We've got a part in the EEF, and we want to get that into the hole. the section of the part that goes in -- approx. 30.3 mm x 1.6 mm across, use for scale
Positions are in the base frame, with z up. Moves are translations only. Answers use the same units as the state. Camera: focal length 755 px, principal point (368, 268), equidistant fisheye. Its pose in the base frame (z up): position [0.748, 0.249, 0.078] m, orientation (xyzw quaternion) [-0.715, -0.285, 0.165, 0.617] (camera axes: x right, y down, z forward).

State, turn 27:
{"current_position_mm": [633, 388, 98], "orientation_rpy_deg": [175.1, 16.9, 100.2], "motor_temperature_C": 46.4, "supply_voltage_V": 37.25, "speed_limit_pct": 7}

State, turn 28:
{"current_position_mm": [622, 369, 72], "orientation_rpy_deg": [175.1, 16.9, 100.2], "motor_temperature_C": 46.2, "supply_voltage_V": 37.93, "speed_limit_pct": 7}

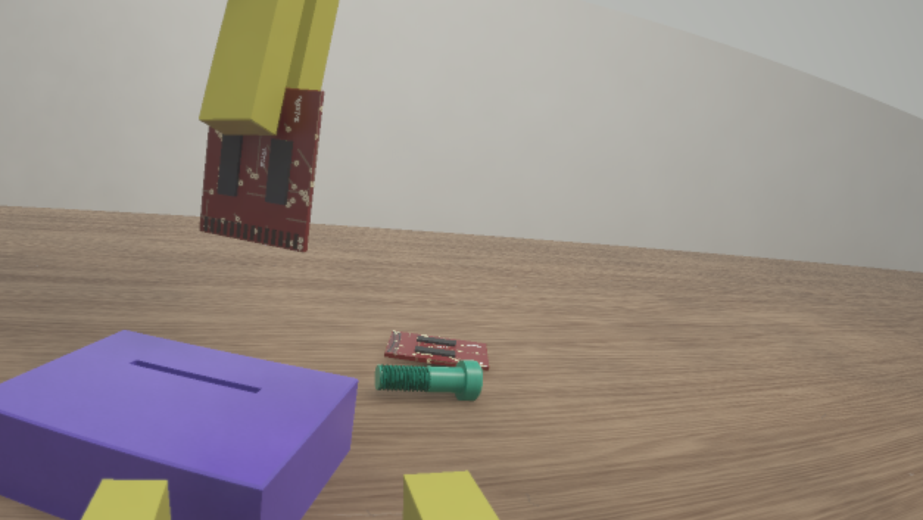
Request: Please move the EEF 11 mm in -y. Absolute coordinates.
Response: [622, 358, 72]
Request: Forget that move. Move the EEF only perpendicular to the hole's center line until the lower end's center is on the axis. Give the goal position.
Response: [625, 351, 72]
